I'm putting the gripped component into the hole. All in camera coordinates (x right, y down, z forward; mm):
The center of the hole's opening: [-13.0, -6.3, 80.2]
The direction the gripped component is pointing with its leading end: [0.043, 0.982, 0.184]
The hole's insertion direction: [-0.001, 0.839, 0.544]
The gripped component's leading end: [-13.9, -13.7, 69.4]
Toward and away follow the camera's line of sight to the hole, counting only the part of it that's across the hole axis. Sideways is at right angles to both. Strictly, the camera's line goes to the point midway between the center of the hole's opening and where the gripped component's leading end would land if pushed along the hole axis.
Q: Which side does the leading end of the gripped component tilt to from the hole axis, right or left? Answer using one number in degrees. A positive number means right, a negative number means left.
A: -2
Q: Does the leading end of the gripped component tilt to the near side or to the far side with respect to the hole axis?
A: near side
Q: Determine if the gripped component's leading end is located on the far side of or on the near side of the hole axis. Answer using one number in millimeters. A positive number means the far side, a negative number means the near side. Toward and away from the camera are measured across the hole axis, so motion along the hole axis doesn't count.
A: -4.7
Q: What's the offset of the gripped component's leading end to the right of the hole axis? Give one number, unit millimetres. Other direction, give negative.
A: -1.9
